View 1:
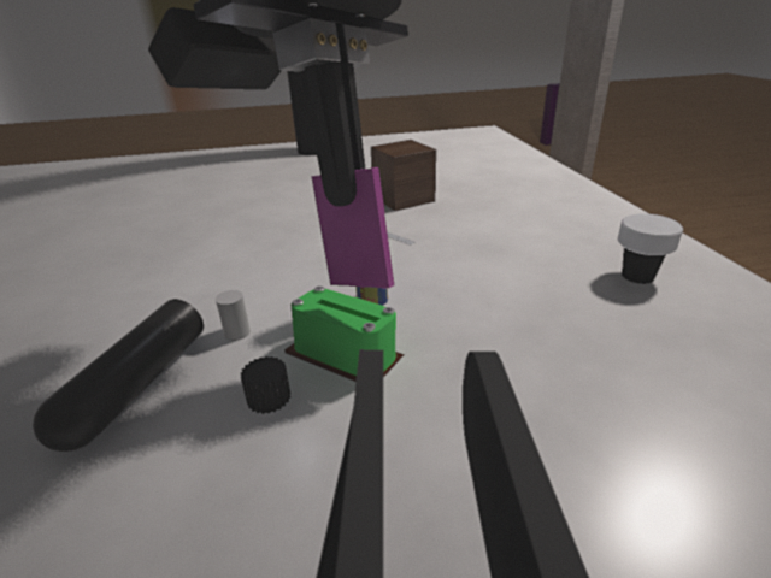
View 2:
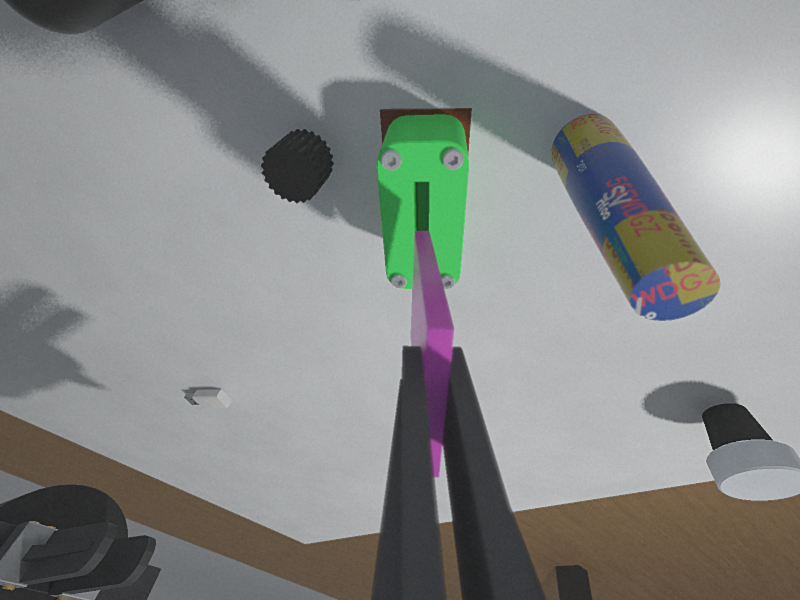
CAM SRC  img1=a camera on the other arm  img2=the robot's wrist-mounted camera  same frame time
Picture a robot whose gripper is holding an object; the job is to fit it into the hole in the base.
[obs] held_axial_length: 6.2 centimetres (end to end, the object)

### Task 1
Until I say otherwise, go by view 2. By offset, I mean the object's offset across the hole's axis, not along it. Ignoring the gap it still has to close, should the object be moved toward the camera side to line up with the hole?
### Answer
Yes

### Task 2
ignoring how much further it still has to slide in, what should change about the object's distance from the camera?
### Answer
make it closer

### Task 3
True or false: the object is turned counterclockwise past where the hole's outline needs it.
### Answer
False

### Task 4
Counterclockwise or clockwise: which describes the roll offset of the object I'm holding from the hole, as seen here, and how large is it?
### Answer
Clockwise, 3°.

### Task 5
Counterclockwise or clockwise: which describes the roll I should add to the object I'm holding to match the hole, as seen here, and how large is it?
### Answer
Counterclockwise, 3°.

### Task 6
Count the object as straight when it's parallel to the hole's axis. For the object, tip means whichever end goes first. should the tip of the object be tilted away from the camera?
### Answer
no

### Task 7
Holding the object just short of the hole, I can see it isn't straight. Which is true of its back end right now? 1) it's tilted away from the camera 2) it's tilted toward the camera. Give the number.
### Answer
2

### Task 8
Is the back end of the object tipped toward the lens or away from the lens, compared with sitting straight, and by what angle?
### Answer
Toward the lens, 14°

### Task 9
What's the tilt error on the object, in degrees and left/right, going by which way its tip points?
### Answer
5° left

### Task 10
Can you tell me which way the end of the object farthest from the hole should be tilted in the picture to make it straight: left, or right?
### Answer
Left

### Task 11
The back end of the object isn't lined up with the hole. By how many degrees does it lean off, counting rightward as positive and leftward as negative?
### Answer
+5°
